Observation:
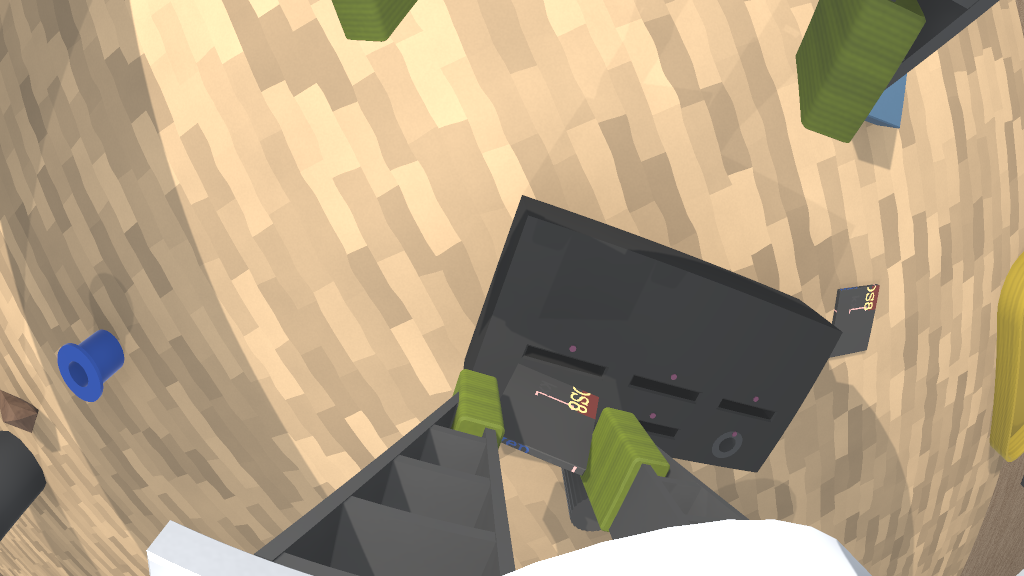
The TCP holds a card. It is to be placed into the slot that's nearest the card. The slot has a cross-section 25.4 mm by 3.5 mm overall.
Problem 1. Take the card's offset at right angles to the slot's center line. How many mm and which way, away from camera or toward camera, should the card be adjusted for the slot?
2.4 mm away from the camera.
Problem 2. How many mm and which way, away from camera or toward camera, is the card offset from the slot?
2.4 mm toward the camera.
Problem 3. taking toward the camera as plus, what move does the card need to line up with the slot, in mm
-2.4 mm
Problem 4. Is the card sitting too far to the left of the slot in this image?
Yes
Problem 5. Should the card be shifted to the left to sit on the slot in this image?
No
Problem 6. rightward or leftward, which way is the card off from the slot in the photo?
leftward
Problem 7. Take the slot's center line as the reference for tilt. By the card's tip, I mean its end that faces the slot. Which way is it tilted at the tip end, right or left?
right
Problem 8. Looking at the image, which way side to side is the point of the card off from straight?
Right
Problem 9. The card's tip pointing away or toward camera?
away
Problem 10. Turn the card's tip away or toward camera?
toward
